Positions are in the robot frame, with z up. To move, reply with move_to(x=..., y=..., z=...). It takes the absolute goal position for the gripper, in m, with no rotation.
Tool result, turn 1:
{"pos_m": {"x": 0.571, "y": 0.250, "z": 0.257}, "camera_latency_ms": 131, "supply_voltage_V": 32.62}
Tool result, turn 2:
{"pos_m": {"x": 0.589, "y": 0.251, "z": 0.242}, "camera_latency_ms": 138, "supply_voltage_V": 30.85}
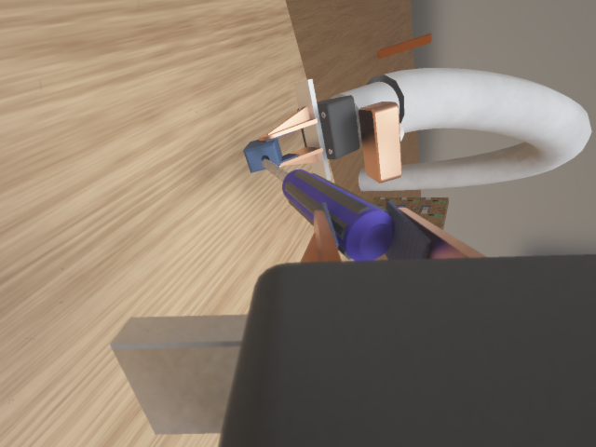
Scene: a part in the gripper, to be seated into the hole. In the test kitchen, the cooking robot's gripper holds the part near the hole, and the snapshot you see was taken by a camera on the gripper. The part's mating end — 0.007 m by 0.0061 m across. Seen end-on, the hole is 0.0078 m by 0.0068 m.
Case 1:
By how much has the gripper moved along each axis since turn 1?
{"x": 0.018, "y": 0.001, "z": -0.015}
